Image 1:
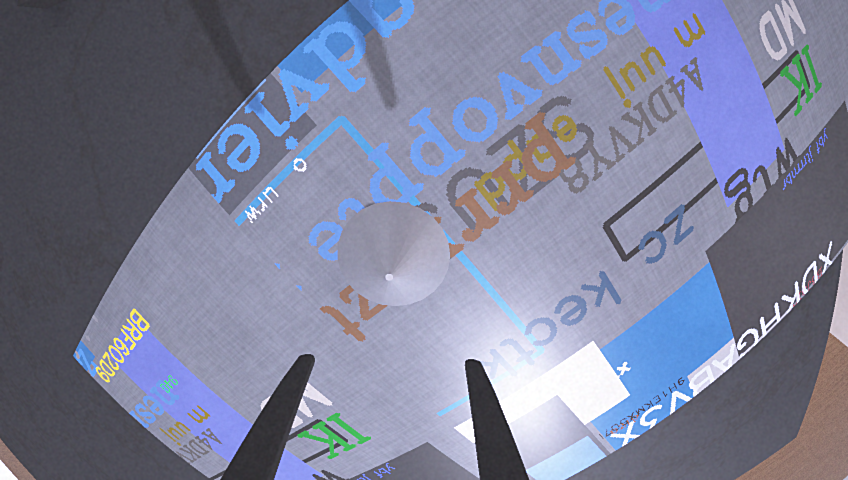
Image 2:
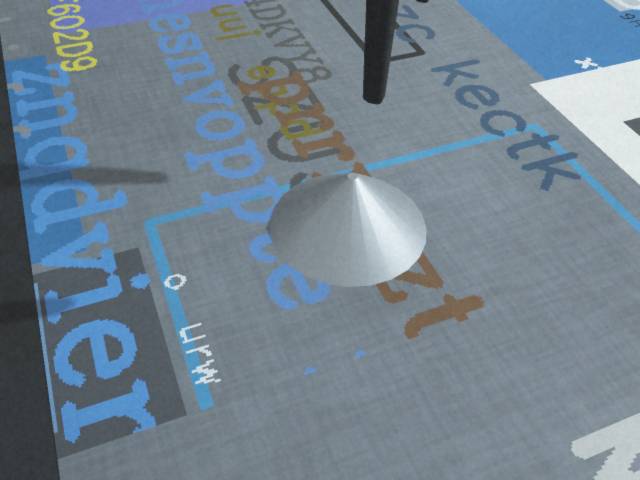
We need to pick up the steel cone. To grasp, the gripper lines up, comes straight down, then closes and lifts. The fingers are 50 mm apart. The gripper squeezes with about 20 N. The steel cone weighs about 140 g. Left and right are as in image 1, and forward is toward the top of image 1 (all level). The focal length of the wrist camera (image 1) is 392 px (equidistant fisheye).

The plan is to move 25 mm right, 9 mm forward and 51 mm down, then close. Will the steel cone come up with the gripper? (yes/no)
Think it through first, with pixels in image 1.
Open fingertips: (395, 271) and (510, 272)
Their height above the table: 18 mm
Way in: a finger hits the steel cone at (392, 278).
Answer: no
